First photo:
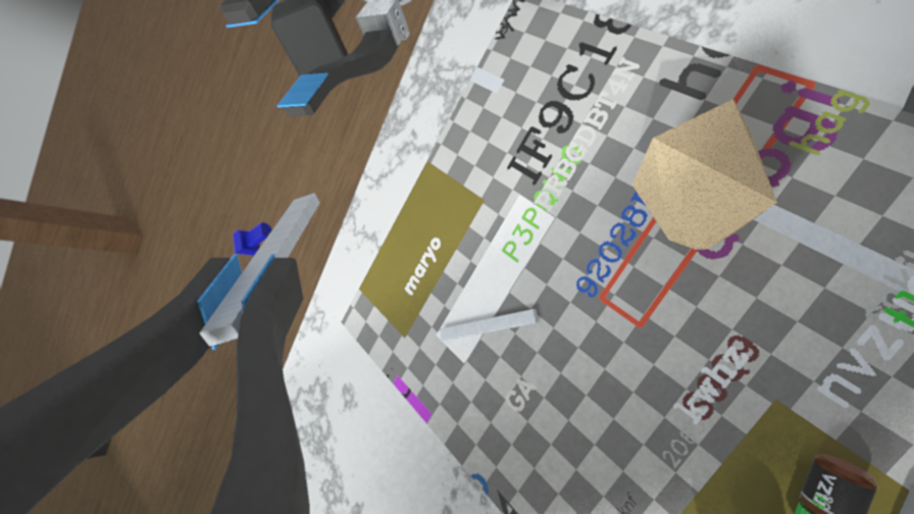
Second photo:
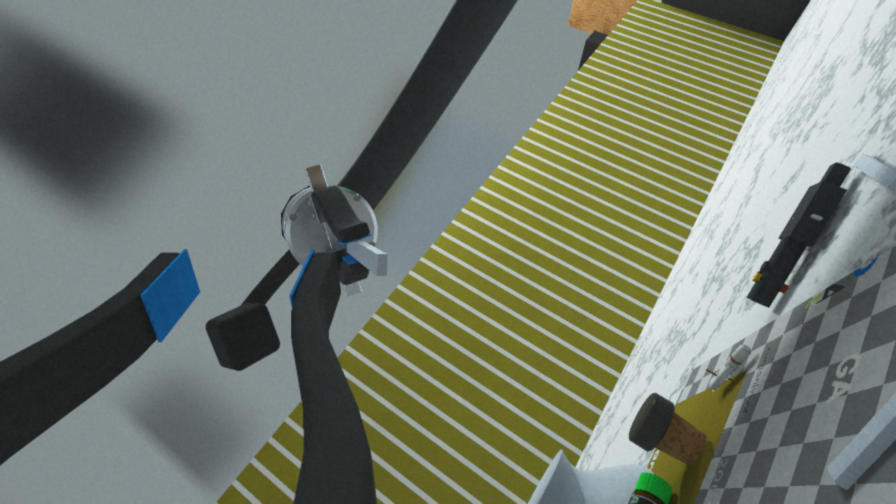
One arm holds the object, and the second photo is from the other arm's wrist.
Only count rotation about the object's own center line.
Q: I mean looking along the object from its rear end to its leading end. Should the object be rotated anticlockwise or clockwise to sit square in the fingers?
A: Clockwise
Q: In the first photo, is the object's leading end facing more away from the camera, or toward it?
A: Away
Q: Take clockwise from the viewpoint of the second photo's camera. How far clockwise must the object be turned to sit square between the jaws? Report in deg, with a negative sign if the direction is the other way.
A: -19.1
